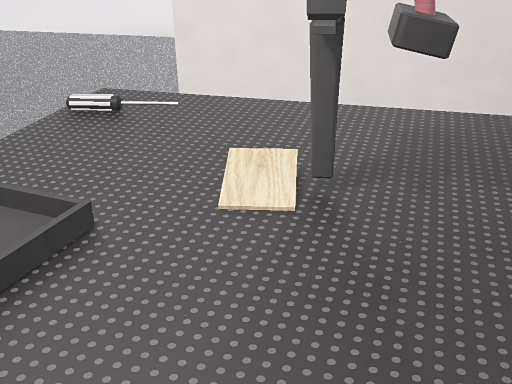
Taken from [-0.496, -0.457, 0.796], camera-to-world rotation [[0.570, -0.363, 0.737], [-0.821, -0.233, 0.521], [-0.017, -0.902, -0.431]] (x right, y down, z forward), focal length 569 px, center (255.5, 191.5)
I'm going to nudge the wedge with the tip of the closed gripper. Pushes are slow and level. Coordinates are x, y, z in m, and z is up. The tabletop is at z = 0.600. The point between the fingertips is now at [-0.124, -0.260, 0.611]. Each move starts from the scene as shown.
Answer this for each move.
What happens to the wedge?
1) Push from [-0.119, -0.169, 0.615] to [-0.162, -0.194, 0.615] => It slides, and turns counterclockwise by about 40° (seen from above).
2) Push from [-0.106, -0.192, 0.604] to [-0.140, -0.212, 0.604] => It slides along with almost no turn.
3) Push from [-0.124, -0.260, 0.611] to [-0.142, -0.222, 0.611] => It slides along with almost no turn.
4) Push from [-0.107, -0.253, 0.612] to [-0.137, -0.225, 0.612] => It slides along with almost no turn.
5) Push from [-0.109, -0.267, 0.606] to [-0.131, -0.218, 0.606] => It slides, and turns counterclockwise by about 10° (seen from above).
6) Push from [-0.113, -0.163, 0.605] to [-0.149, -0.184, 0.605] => It slides, and turns counterclockwise by about 25° (seen from above).
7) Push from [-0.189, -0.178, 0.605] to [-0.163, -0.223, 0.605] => It slides, and turns counterclockwise by about 30° (seen from above).
